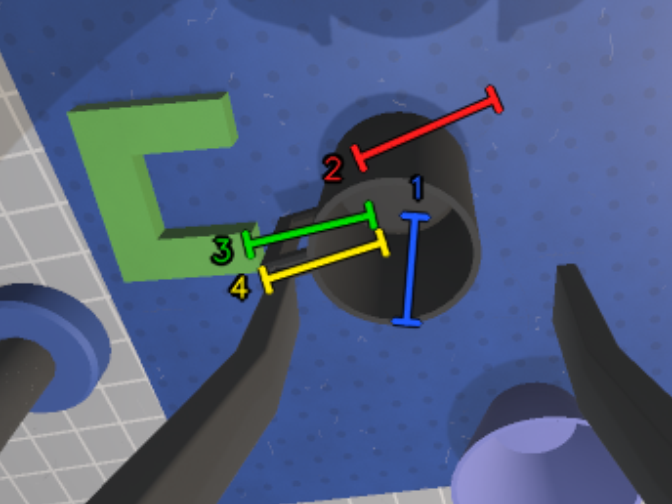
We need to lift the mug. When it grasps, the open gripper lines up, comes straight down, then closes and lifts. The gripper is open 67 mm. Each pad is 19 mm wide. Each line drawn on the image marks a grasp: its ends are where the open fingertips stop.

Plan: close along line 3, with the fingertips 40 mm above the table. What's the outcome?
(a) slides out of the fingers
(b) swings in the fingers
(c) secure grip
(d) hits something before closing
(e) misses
c
